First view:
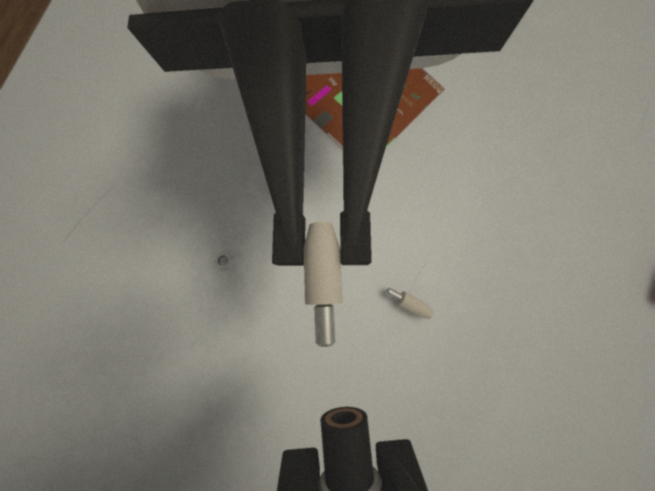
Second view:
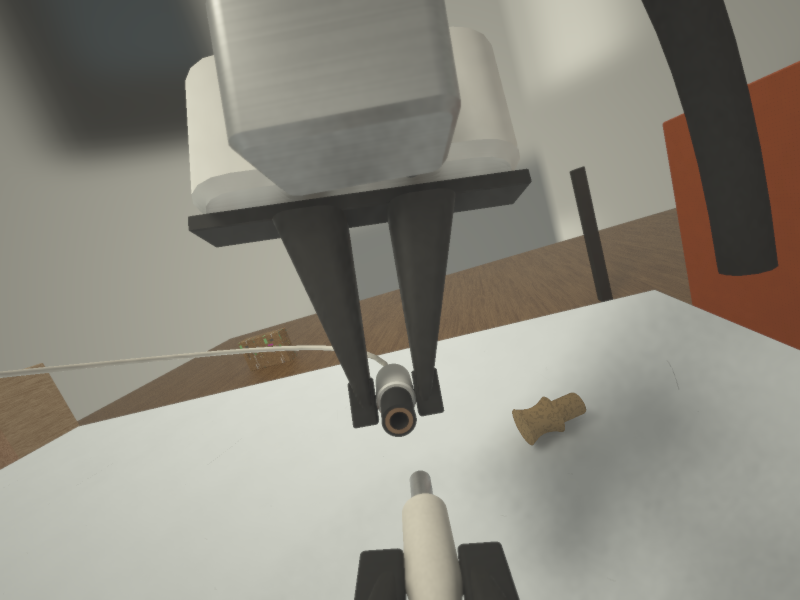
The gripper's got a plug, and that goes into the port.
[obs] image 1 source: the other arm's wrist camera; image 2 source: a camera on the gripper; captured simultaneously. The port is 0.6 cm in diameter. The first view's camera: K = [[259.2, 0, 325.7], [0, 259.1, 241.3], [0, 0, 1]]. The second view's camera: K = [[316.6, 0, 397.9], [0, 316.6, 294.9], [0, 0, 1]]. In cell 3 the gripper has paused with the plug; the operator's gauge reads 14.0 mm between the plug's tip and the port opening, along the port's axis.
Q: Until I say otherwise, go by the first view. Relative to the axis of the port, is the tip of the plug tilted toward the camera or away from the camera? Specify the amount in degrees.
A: Toward, 1.1 degrees

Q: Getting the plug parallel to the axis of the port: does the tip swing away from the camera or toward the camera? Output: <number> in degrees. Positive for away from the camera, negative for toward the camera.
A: 1.1

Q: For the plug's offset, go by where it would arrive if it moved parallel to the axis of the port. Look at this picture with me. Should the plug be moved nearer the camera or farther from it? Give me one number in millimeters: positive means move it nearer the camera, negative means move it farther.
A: +8.7 mm

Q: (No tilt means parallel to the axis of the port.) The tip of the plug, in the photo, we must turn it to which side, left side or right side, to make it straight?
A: right

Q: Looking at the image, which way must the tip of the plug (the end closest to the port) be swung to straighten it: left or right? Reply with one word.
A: right
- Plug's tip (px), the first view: (325, 345)
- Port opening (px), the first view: (343, 417)
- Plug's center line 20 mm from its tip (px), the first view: (322, 270)
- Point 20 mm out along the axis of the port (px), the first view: (335, 326)
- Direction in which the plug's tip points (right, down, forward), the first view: [0.04, 0.98, -0.19]
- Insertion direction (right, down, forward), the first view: [0.09, 0.98, -0.17]
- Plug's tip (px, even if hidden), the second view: (419, 477)
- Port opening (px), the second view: (399, 420)
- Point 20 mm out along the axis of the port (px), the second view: (406, 466)
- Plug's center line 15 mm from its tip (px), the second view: (426, 529)
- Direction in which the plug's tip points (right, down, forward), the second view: [-0.03, -0.19, 0.98]
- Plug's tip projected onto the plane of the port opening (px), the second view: (413, 444)
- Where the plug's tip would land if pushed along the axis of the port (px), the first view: (330, 402)

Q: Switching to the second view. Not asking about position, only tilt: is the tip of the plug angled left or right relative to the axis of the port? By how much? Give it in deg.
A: Right, 2.8 degrees

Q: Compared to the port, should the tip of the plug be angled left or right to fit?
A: Left.
